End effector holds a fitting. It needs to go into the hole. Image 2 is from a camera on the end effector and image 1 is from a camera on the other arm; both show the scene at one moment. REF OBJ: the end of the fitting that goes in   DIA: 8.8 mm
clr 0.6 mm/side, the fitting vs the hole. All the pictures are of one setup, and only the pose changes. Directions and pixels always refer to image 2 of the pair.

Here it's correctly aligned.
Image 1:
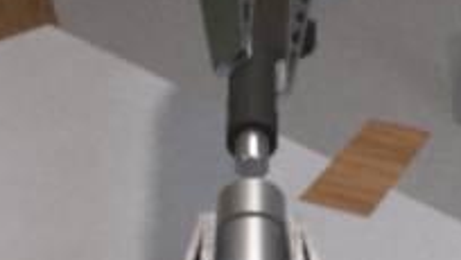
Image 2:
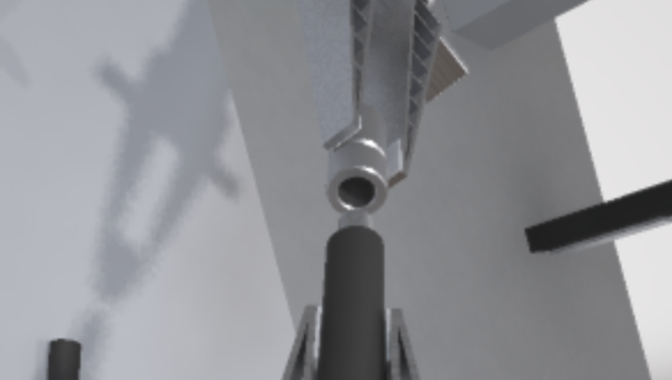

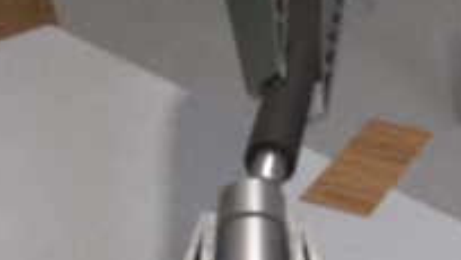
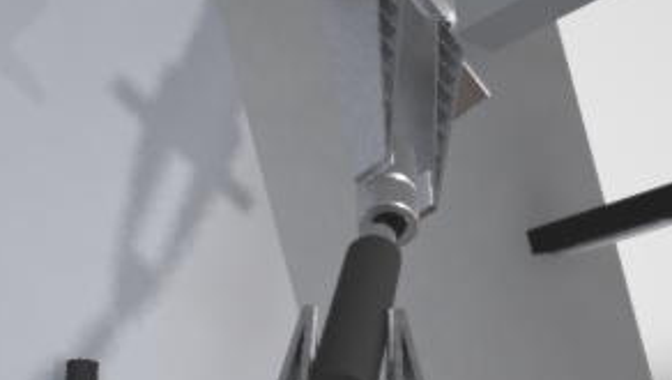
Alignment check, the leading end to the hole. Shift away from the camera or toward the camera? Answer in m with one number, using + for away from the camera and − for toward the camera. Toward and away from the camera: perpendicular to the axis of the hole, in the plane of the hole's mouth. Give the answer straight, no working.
+0.0017
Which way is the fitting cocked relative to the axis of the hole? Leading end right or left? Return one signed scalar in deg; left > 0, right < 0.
-8
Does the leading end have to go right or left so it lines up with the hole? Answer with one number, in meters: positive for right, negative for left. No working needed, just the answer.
+0.0025
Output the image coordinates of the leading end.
[378, 236]

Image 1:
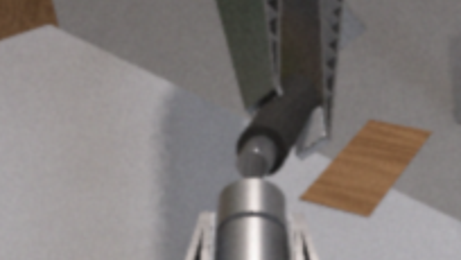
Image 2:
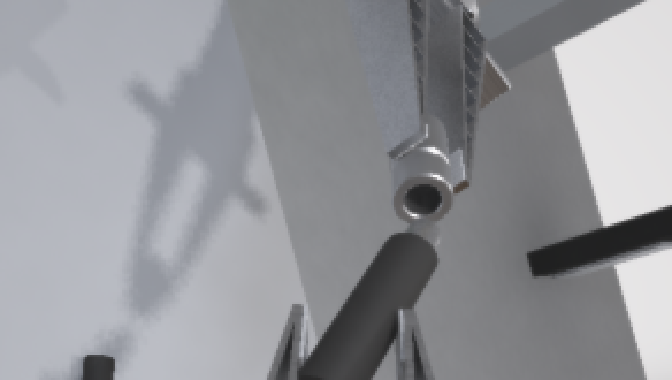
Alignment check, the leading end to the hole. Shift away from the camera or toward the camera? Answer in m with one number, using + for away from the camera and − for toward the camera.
0.0000
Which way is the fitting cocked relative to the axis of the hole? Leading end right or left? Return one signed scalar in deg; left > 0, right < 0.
-24
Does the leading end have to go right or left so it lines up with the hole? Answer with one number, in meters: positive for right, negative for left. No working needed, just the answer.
0.0000
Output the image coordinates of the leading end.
[425, 231]
